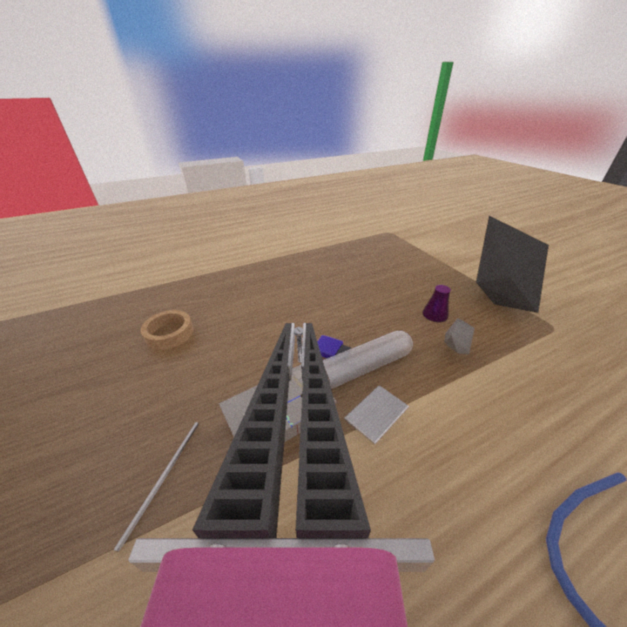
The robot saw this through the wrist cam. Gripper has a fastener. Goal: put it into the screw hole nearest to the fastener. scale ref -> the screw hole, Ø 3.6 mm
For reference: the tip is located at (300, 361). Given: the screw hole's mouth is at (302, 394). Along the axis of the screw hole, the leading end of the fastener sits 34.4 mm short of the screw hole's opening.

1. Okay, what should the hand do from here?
It's lined up and straight, so slide it straight in.
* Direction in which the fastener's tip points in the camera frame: [0.01, 0.78, 0.63]
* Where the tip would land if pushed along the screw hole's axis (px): (302, 394)
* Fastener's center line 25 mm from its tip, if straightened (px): (299, 331)
